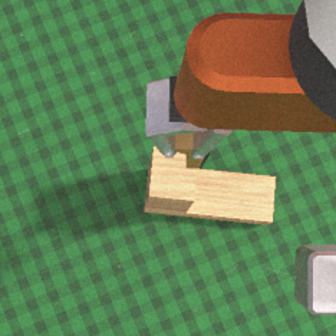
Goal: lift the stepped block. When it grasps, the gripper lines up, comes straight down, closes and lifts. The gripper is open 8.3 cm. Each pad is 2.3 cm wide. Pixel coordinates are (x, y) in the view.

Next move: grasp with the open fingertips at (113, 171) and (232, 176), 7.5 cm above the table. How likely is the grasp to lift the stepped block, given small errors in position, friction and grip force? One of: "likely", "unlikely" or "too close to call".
too close to call
